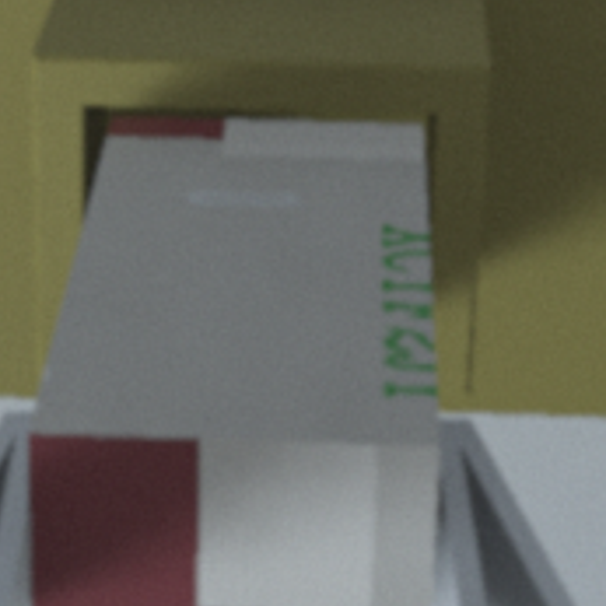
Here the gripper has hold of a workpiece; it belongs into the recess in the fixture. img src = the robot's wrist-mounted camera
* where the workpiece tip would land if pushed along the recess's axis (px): [265, 213]
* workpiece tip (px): [264, 219]
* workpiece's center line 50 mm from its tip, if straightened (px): [237, 486]
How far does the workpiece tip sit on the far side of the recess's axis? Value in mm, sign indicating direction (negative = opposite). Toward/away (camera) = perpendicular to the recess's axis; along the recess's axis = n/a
-1.6
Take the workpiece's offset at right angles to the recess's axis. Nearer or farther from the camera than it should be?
nearer
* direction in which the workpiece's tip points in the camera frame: [0.07, -0.45, 0.89]
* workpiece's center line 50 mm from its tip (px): [238, 486]
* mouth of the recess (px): [256, 230]
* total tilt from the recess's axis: 0 degrees
